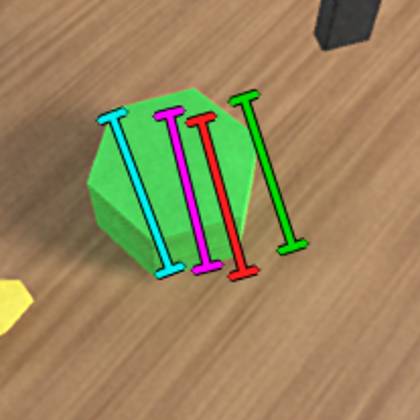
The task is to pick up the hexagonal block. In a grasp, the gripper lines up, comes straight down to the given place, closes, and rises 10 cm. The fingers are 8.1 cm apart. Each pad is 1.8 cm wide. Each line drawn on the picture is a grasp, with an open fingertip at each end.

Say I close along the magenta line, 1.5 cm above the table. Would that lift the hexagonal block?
Yes
